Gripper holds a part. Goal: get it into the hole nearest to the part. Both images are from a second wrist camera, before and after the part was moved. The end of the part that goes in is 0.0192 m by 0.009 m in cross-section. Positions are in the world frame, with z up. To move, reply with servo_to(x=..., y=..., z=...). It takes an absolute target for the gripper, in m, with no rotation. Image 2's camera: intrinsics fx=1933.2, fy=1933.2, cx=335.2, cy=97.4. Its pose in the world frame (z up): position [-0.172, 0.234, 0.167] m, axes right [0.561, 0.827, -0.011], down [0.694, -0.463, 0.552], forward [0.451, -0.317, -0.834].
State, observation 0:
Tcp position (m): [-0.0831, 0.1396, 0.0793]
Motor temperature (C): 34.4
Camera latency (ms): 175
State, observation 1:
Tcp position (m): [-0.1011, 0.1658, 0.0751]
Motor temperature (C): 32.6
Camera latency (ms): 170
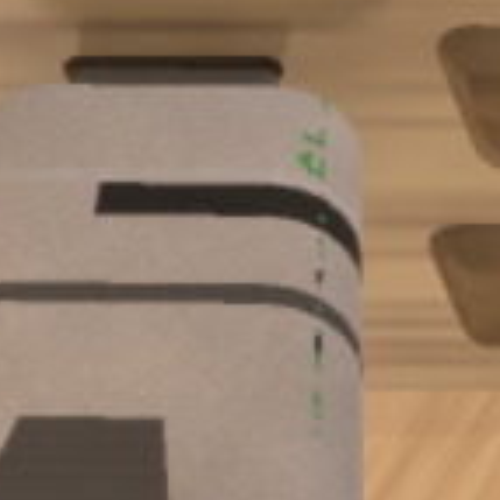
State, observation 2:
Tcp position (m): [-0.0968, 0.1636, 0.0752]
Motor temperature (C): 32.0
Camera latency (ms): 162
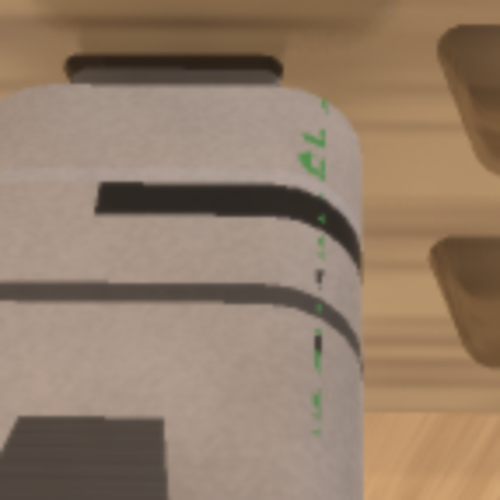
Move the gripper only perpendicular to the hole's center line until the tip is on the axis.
servo_to(x=-0.0970, y=0.1633, z=0.0752)
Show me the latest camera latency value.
162 ms
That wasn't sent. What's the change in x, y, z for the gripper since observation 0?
[-0.0137, 0.0240, -0.0041]
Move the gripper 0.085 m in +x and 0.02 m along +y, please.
servo_to(x=-0.0118, y=0.1836, z=0.0752)
